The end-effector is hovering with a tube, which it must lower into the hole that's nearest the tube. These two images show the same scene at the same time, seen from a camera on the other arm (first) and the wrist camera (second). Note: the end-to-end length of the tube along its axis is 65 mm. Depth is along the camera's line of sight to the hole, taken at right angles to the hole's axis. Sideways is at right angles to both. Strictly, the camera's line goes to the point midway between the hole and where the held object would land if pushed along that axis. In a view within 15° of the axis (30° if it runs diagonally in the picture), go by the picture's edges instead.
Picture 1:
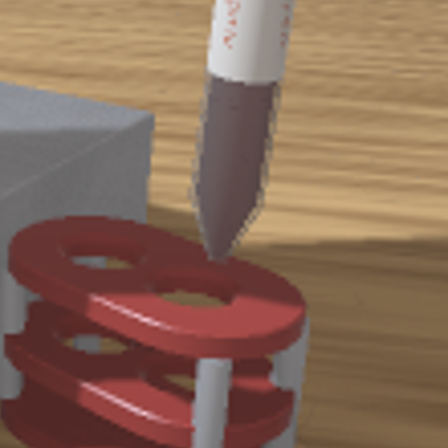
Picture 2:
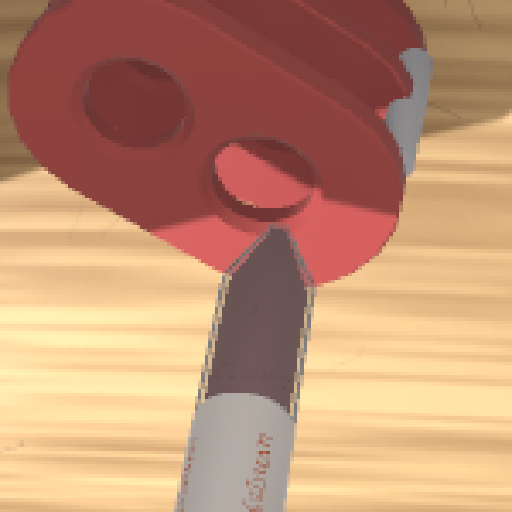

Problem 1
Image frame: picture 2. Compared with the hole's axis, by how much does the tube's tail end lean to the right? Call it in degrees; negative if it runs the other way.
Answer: 3
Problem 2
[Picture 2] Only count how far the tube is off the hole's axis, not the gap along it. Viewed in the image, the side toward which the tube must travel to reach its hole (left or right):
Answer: Left
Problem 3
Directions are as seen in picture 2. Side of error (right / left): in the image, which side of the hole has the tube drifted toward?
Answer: Right
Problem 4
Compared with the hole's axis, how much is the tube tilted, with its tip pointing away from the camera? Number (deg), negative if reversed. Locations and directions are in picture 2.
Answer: -3
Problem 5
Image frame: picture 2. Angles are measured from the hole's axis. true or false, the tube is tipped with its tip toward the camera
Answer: true
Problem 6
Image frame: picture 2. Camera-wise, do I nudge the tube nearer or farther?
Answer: nearer
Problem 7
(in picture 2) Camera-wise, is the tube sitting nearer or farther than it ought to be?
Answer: farther
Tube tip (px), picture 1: (217,258)
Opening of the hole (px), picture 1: (193,286)
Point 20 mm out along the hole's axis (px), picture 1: (204,171)
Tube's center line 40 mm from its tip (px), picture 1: (252,20)
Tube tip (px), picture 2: (279,231)
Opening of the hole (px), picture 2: (260,186)
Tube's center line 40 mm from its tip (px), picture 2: (234,484)
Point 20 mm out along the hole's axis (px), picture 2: (230,289)
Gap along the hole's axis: 6.2 mm
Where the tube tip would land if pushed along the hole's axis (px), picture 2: (287,201)
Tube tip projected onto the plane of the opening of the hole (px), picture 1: (213,294)
